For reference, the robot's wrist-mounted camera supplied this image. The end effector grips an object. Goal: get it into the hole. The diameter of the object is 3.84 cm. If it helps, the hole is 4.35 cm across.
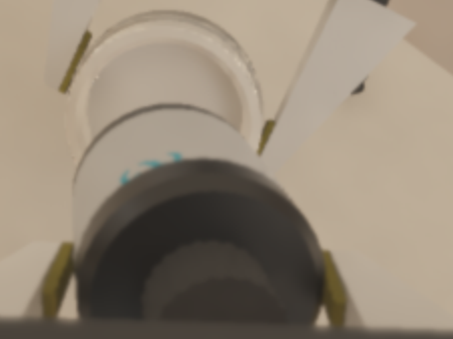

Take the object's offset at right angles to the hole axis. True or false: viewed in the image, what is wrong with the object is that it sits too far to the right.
True

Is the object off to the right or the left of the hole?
It's off to the right.

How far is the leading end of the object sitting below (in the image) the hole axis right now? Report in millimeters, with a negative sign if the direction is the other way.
-0.1

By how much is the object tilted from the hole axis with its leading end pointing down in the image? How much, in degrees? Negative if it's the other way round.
-1

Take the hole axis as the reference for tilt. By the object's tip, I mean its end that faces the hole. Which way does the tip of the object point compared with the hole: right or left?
Left
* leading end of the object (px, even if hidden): [167, 193]
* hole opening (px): [162, 125]
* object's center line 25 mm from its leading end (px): [184, 241]
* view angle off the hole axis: 15°
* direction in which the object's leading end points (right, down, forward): [-0.15, -0.34, 0.93]
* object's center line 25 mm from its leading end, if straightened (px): [160, 241]
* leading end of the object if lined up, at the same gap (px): [149, 193]
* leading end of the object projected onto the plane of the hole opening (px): [176, 125]
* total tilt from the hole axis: 10°
